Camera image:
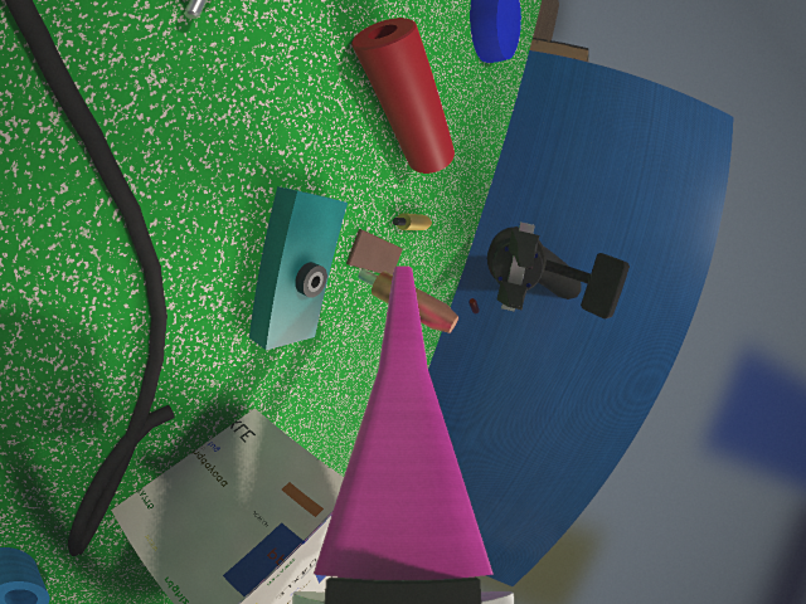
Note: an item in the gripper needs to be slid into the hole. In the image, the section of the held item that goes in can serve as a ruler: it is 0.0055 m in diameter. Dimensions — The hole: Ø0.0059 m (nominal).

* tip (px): [360, 273]
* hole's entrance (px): [315, 281]
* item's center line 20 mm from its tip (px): [396, 292]
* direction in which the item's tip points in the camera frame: [-0.83, -0.46, 0.31]
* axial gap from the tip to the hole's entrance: 14 mm
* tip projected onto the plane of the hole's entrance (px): [338, 263]
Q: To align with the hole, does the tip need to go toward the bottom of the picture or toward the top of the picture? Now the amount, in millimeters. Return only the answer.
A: down, 12 mm
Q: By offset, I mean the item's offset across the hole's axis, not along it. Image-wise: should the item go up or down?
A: Down
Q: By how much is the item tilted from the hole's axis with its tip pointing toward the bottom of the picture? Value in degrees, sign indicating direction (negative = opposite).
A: -5.4
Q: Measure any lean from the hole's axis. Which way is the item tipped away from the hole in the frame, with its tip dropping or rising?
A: rising
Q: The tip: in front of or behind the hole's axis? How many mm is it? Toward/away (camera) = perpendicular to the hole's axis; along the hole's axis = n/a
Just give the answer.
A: behind, 11 mm
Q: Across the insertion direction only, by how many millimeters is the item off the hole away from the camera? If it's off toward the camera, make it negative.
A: +11 mm
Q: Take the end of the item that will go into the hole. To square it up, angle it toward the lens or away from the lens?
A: Away from the lens
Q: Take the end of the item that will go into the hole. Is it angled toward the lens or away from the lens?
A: Toward the lens
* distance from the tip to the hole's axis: 16 mm
